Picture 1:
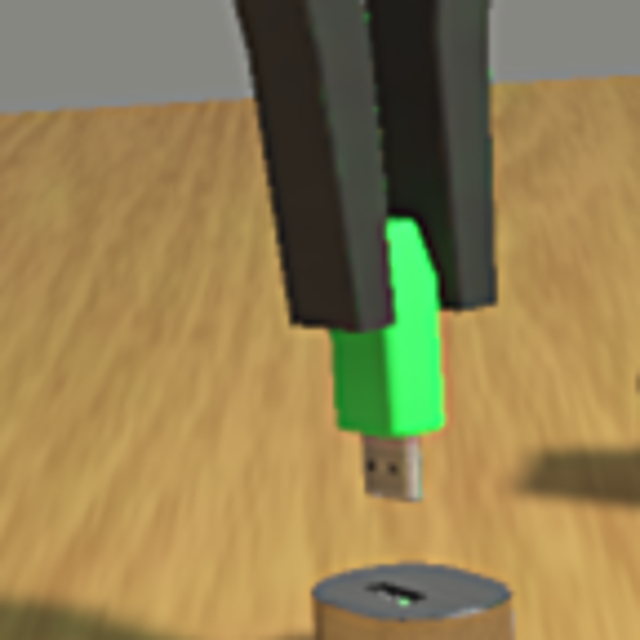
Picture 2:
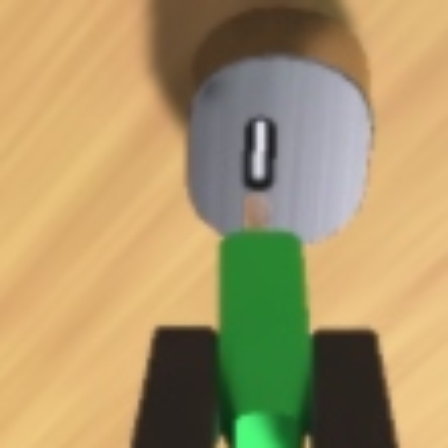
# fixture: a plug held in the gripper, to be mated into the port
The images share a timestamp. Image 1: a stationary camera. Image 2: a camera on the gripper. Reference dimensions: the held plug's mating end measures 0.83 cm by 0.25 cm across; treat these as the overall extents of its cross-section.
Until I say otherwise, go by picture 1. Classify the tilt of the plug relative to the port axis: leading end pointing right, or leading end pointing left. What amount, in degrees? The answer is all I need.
0°

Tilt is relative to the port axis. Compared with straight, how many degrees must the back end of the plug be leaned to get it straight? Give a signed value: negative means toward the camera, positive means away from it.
-3°
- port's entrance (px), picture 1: (396, 592)
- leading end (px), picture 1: (393, 497)
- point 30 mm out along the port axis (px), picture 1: (378, 303)
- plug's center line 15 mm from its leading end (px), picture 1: (384, 350)
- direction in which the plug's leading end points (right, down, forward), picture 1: [0.06, 0.97, 0.23]
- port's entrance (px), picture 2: (259, 155)
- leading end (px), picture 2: (257, 229)
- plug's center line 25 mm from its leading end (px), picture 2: (266, 421)
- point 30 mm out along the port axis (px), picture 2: (255, 380)
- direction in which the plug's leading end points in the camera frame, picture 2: [0.06, -0.60, 0.79]
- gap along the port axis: 10.1 mm
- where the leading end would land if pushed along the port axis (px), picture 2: (259, 160)
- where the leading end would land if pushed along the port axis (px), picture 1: (399, 593)
